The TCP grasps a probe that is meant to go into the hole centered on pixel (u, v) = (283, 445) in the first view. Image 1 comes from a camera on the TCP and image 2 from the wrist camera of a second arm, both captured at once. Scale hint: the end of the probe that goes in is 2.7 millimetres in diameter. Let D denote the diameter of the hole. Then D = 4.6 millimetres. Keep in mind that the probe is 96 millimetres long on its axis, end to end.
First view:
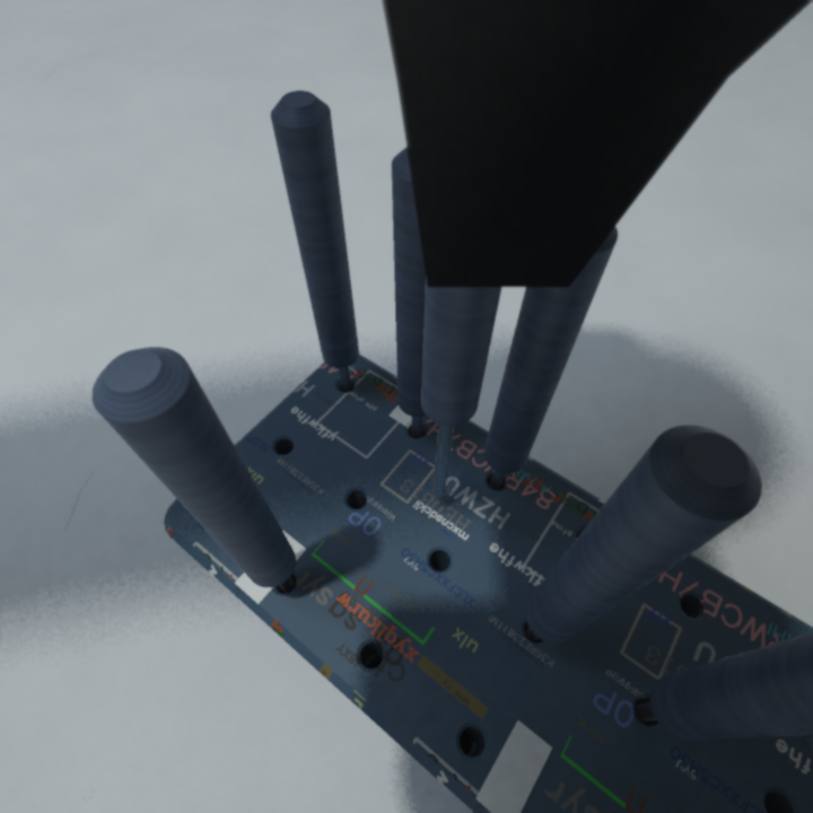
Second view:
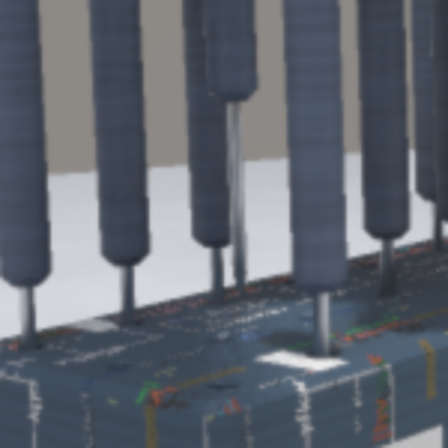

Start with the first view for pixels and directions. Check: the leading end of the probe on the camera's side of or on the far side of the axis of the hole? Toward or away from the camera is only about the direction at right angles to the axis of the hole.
camera's side
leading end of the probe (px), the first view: [437, 498]
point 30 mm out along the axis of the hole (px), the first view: [252, 369]
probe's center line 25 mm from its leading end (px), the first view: [444, 440]
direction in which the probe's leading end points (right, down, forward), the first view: [0.00, 0.56, 0.83]
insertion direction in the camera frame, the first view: [0.00, 0.56, 0.83]
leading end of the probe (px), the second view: [240, 295]
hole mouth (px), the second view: [121, 364]
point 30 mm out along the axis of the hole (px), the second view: [112, 180]
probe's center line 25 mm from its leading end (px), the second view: [235, 158]
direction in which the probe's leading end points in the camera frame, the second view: [0.04, 0.99, 0.11]
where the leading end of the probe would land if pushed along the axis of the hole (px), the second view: [241, 316]
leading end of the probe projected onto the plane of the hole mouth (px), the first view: [437, 505]
